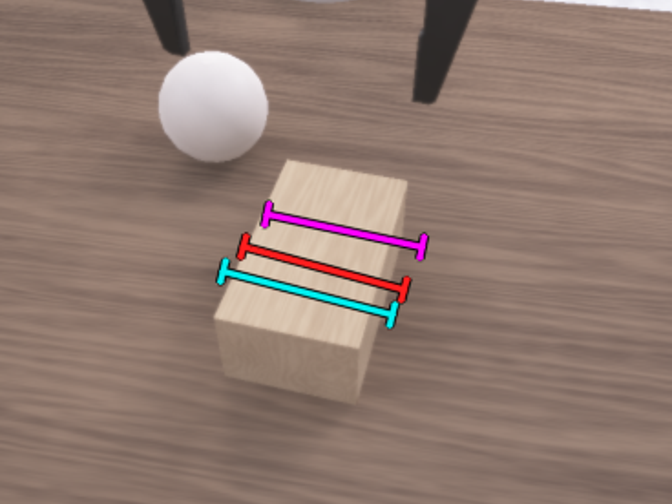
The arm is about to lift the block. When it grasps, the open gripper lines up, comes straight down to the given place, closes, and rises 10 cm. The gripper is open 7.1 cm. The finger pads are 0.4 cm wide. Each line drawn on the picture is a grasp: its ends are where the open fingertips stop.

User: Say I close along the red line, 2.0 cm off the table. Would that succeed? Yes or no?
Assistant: Yes
